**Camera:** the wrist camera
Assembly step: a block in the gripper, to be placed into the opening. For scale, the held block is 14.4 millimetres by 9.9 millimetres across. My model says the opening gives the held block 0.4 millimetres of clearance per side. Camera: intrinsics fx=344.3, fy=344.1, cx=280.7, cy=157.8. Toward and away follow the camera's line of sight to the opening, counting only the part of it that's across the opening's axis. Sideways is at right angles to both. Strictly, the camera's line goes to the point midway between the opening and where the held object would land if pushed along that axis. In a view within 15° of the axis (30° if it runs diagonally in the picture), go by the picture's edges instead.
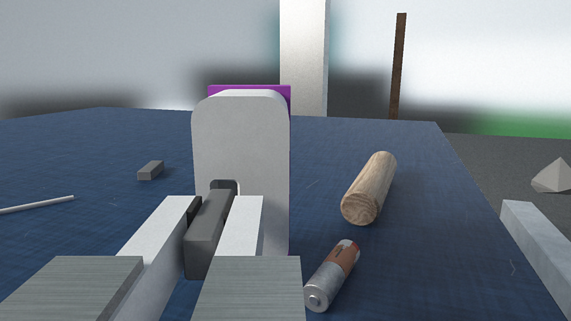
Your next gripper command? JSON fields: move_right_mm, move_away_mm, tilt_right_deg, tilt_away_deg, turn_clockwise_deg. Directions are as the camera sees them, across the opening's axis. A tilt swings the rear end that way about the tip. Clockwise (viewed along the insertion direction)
{"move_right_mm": -0.1, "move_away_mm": -0.2, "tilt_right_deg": 0, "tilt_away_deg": 0, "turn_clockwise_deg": 0}
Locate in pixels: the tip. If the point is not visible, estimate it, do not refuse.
(222, 204)
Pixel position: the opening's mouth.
(225, 198)
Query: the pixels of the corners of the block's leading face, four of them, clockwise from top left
(211, 190), (232, 190), (233, 219), (213, 219)
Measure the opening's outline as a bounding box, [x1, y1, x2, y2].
[211, 181, 238, 214]
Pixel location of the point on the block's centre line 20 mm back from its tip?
(213, 226)
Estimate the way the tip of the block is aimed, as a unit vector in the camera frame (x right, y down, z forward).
[0.00, -0.26, 0.97]
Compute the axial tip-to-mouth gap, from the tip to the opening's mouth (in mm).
6.8 mm
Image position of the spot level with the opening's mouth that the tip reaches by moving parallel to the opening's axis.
(225, 198)
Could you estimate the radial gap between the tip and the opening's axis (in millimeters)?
0.2 mm
